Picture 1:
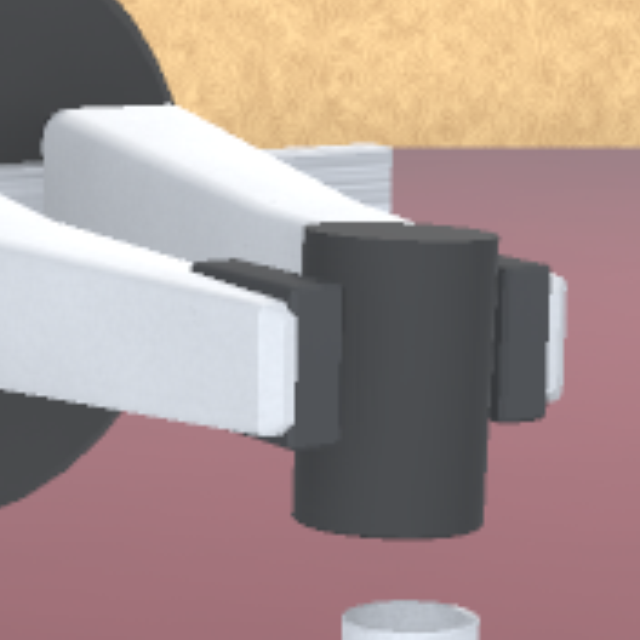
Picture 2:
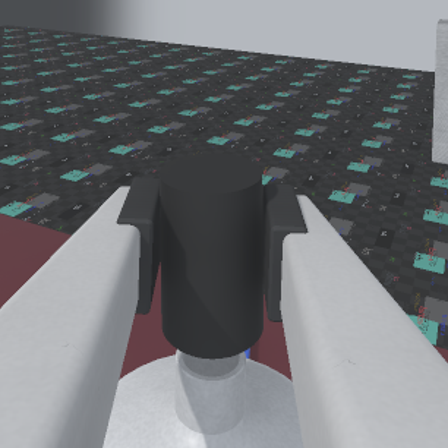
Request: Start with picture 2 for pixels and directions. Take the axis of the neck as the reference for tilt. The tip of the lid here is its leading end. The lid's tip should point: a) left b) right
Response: a

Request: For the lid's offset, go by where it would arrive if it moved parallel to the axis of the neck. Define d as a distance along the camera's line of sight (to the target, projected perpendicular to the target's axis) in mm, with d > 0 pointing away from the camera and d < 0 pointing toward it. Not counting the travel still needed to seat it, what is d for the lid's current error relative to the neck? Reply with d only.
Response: -3.8
